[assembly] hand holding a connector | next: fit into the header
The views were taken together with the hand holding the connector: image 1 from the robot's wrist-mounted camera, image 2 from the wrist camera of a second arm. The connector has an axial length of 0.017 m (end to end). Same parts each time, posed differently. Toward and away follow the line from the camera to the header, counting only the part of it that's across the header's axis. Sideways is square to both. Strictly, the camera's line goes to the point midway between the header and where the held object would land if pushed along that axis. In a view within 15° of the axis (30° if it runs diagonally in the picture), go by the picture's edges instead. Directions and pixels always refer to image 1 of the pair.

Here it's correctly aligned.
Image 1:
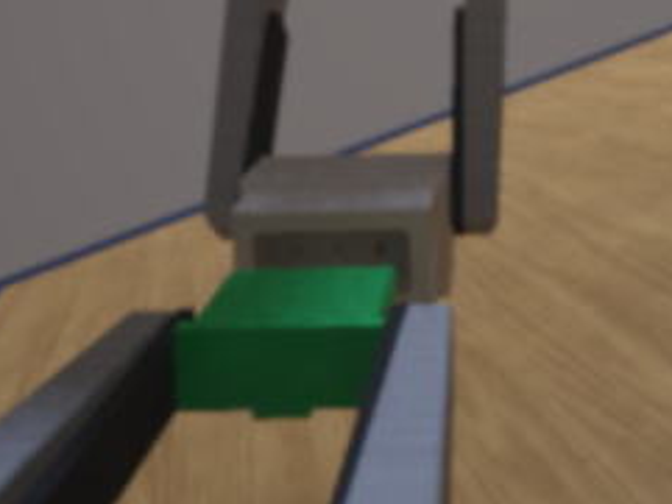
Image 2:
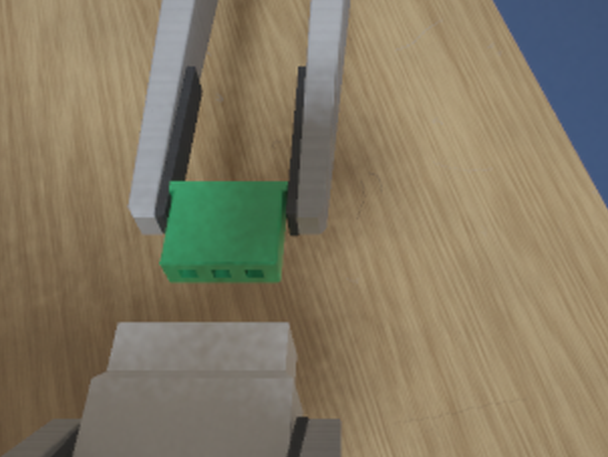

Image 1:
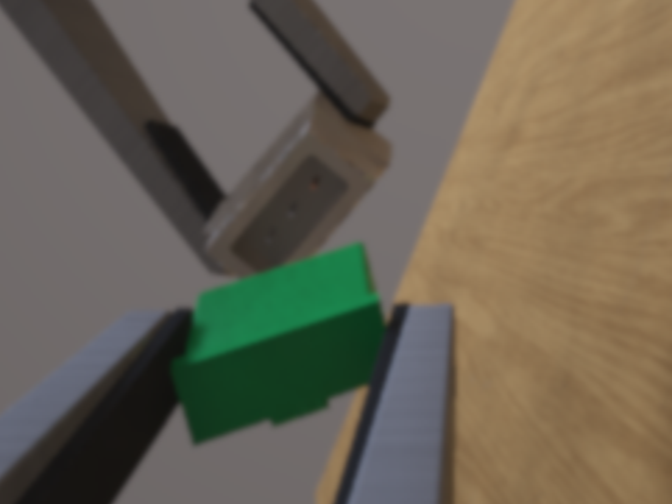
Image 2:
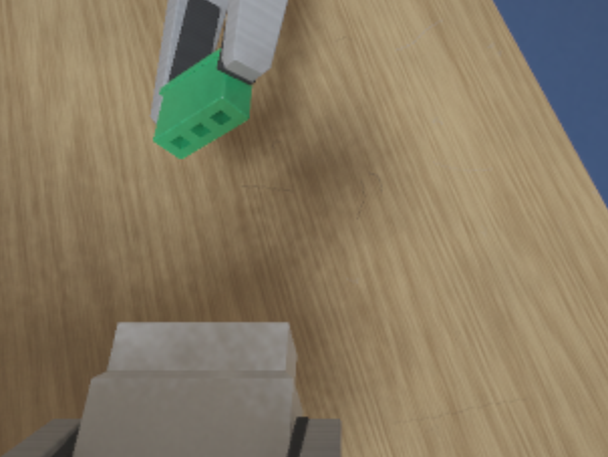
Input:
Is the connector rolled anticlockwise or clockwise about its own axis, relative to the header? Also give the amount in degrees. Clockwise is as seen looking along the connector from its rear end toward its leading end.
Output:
36° clockwise

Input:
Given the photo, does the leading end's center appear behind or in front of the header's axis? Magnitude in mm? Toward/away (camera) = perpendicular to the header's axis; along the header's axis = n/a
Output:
8.1 mm in front
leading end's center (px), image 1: (289, 296)
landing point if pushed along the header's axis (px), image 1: (326, 180)

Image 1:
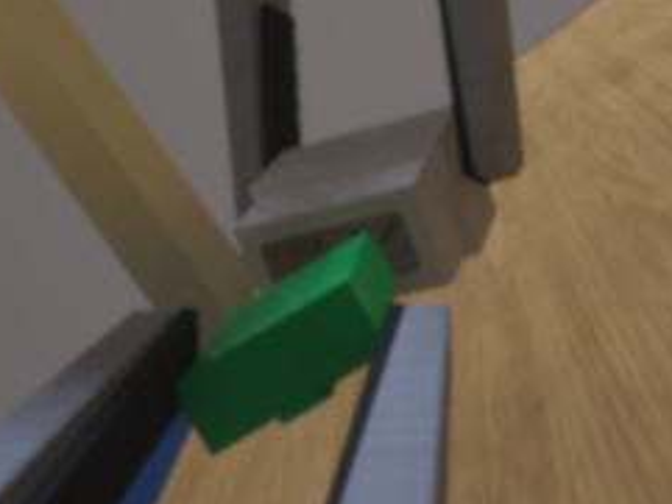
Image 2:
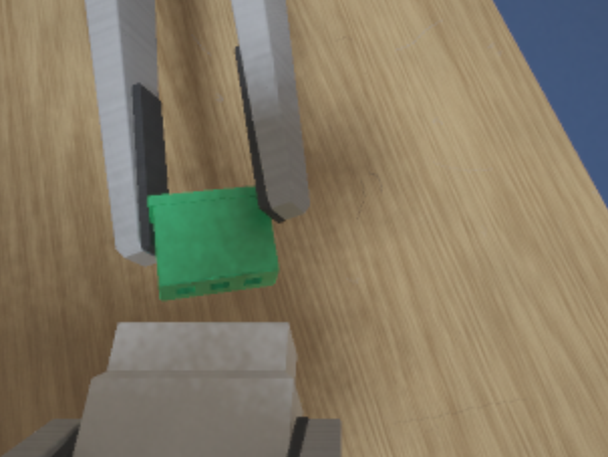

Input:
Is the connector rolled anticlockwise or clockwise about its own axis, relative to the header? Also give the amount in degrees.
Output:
12° anticlockwise

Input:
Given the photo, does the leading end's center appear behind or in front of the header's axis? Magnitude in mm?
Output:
0.1 mm behind
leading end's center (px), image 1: (313, 300)
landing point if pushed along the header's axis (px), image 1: (339, 258)
